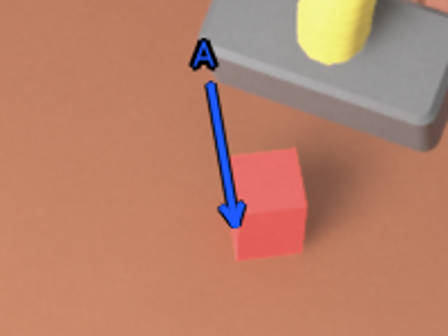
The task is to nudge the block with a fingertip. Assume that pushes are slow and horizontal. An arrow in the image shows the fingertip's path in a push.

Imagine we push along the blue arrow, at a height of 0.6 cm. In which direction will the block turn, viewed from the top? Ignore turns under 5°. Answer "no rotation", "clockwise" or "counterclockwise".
counterclockwise
